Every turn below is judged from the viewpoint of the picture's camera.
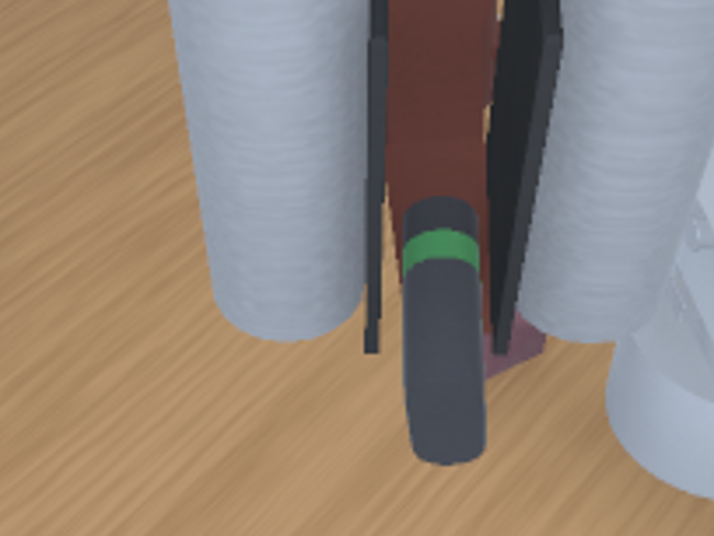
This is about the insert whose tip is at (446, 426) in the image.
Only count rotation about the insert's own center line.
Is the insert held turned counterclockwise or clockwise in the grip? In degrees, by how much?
7° counterclockwise
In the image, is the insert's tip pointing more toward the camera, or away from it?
toward
